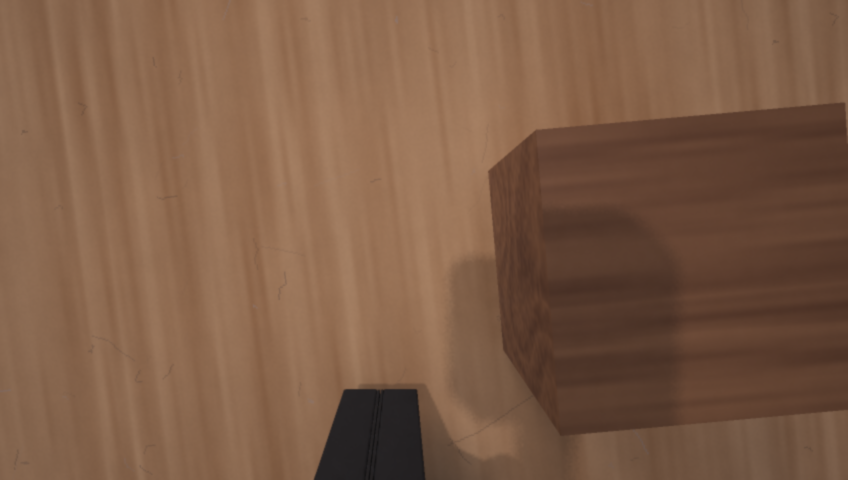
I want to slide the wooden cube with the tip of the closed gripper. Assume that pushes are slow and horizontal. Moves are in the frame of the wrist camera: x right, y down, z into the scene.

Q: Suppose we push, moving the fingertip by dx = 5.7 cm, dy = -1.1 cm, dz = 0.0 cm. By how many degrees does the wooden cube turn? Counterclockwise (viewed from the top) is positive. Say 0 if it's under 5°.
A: 0

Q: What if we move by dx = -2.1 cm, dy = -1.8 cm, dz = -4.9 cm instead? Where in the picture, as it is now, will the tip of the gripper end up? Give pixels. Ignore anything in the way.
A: (186, 419)

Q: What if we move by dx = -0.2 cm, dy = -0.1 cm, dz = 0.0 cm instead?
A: (374, 404)
